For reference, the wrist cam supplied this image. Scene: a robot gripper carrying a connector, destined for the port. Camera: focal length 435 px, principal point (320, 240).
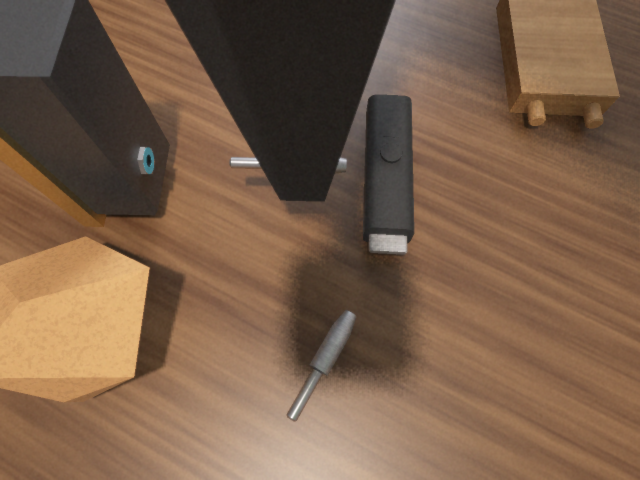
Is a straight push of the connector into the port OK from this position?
Yes. It's lined up and straight, so push it straight in.
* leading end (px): (230, 162)
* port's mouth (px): (148, 160)
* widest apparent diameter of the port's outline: 13 px
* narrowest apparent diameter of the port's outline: 5 px
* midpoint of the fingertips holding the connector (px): (304, 168)
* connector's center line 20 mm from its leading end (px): (287, 164)
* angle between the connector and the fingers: 90.0°
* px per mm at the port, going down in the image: 2.9
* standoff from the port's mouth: 29 mm
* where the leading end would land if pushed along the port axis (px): (149, 161)
